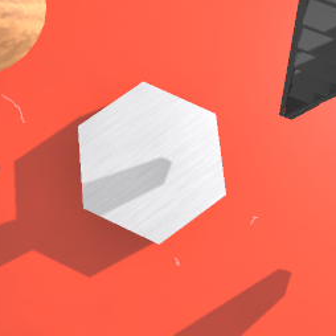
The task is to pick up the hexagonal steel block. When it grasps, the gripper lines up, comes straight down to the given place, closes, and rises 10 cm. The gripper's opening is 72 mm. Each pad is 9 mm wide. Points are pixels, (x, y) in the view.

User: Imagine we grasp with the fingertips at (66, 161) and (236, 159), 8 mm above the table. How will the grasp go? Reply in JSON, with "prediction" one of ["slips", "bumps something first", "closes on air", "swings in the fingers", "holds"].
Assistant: {"prediction": "holds"}
